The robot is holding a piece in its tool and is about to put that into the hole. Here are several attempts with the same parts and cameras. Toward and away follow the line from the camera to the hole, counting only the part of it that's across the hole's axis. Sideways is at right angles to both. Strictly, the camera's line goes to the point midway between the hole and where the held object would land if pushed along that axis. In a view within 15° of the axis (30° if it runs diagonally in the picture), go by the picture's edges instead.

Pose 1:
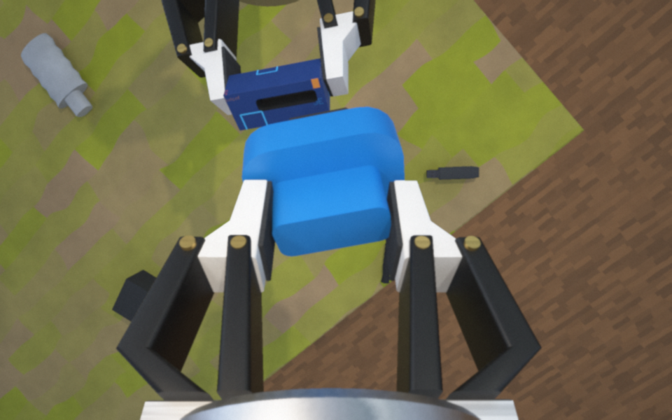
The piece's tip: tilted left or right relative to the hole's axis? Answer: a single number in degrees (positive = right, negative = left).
-5
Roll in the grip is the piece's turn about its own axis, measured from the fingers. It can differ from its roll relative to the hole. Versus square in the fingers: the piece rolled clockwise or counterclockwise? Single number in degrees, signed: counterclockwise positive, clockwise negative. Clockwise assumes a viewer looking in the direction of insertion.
10
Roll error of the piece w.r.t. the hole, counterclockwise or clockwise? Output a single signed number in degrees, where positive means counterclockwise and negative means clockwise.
-2
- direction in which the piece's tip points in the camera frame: [-0.10, -0.74, 0.66]

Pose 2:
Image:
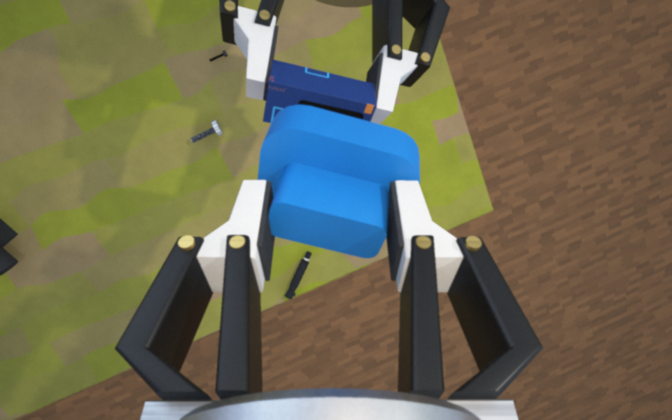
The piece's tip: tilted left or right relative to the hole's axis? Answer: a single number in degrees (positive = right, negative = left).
8
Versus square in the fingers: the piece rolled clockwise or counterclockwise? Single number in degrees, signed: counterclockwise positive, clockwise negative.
-12
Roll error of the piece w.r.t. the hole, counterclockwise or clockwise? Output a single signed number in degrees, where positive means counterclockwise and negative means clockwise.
3
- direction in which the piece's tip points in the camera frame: [0.13, -0.72, 0.69]

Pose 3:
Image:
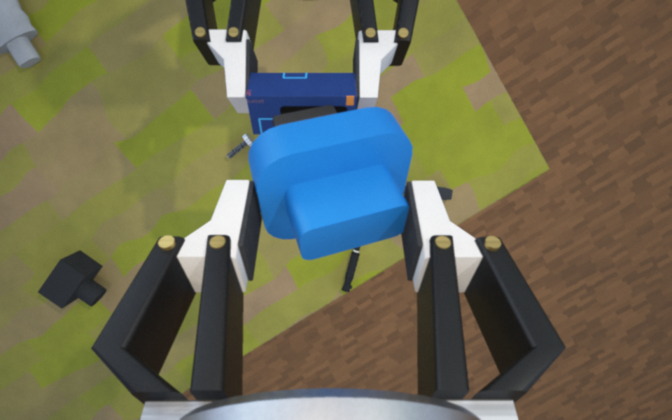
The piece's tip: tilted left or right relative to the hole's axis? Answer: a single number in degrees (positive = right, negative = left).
-18
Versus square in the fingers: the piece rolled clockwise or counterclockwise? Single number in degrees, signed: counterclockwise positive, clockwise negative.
0
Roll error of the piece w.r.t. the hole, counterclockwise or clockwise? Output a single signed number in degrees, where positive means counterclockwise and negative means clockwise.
0
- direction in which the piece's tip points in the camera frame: [-0.32, -0.75, 0.58]

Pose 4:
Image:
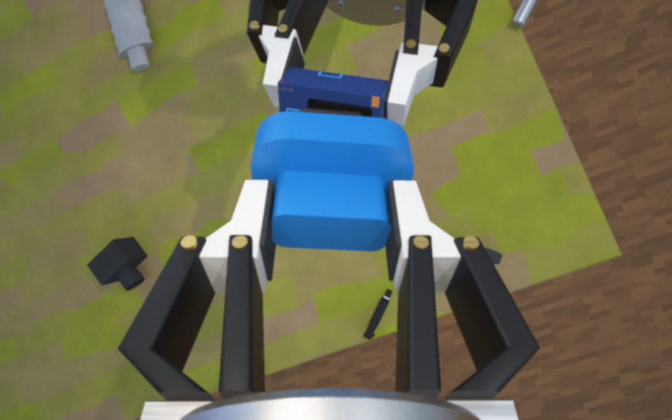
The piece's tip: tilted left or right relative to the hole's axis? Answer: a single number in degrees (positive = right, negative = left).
-17
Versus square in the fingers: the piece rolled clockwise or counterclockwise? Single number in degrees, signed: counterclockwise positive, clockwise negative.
-5
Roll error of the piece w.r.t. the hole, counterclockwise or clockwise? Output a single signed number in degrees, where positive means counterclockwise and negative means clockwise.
-5
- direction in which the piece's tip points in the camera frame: [-0.01, -0.76, 0.65]
